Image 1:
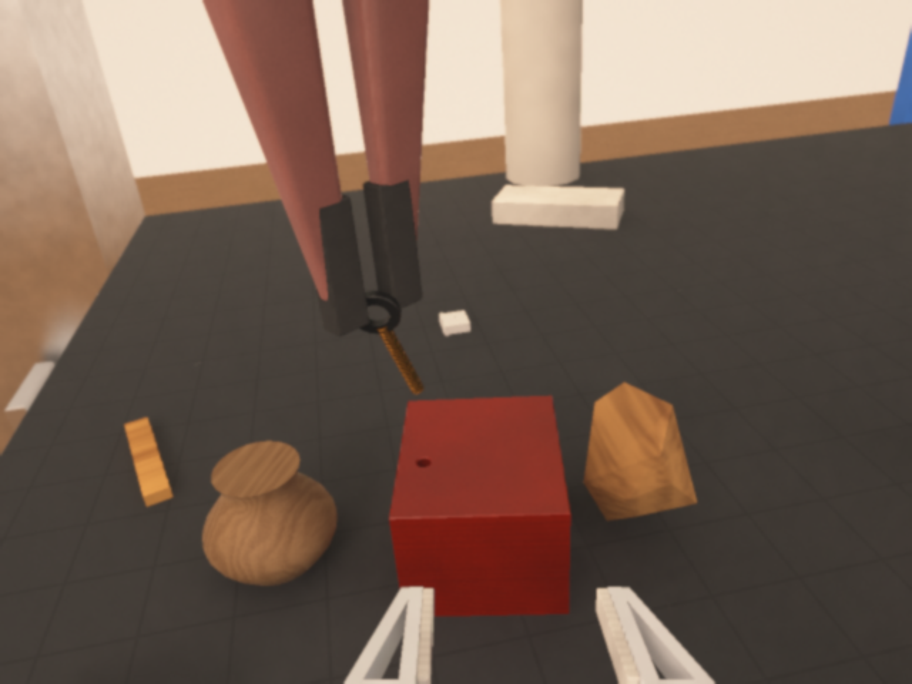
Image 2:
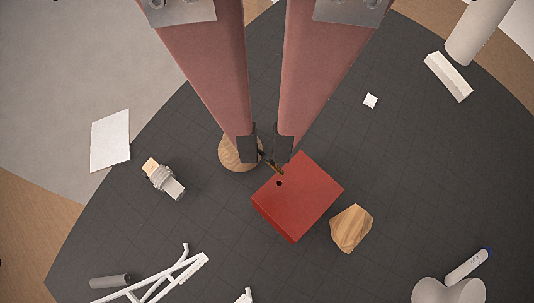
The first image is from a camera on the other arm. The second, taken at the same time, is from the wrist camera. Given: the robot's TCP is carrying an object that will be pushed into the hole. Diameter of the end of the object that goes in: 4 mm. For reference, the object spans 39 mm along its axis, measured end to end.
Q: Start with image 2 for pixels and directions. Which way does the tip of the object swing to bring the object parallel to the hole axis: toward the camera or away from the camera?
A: Toward

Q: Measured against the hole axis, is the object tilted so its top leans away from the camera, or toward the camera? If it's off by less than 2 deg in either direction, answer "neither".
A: Toward

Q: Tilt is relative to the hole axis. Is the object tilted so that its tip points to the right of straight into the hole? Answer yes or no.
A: yes

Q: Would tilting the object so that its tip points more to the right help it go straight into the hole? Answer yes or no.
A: no

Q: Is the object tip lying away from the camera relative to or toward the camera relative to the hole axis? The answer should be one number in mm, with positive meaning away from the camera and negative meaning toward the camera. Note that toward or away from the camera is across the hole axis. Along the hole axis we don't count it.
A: -1

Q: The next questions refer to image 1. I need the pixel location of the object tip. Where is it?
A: [418, 389]

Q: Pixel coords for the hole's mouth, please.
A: [423, 461]

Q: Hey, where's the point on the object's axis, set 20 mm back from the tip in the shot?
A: [392, 343]

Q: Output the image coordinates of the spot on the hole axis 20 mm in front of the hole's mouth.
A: [417, 409]

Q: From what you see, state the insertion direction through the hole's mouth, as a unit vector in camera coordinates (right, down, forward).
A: [0.07, 0.87, 0.49]

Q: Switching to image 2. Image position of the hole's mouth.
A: [279, 183]

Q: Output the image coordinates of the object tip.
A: [281, 173]

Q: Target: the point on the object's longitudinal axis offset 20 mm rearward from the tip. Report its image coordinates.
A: [272, 164]

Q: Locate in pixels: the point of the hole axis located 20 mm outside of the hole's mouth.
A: [280, 175]

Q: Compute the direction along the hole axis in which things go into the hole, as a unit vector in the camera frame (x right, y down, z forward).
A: [0.00, 0.39, 0.92]

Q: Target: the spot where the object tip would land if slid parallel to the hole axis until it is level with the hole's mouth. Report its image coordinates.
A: [279, 184]

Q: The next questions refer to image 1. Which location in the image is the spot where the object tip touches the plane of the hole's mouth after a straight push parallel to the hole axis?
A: [426, 463]
